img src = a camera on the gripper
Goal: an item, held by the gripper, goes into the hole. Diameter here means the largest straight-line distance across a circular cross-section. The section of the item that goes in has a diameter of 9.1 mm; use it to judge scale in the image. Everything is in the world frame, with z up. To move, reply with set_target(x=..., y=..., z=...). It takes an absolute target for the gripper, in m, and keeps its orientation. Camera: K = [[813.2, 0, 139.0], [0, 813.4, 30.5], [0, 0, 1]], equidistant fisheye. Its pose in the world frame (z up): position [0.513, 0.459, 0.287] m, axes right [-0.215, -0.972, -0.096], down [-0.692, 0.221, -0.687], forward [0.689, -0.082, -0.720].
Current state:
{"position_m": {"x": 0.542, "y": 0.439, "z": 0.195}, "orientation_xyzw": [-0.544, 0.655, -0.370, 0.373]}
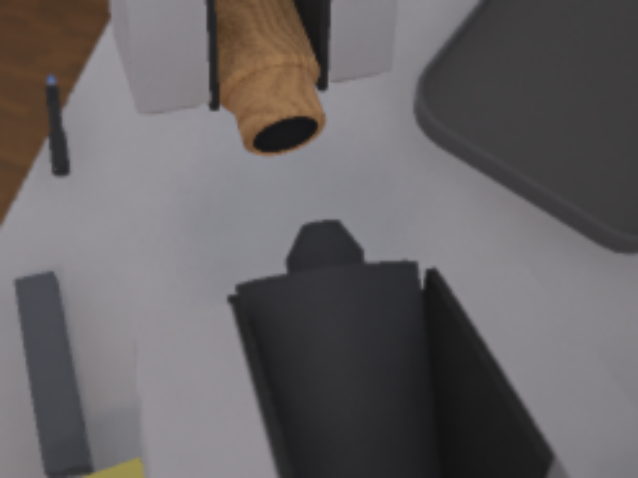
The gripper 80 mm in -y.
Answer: set_target(x=0.542, y=0.359, z=0.195)
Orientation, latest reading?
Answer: [-0.544, 0.655, -0.370, 0.373]
